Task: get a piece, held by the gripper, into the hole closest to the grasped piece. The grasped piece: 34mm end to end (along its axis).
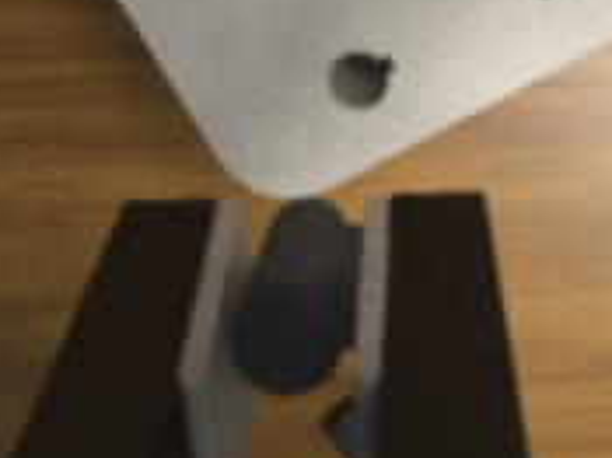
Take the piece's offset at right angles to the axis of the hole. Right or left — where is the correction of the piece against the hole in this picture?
Right
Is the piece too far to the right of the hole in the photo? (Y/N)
N
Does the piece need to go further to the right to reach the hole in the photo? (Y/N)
Y
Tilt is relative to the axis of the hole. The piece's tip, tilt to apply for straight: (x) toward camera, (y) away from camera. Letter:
x
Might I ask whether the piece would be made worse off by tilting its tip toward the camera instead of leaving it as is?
No
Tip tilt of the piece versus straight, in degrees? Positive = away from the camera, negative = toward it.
+11°
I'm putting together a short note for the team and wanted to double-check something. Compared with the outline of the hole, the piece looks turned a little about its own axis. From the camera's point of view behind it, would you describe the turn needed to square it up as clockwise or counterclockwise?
Counterclockwise
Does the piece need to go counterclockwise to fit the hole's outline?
Yes
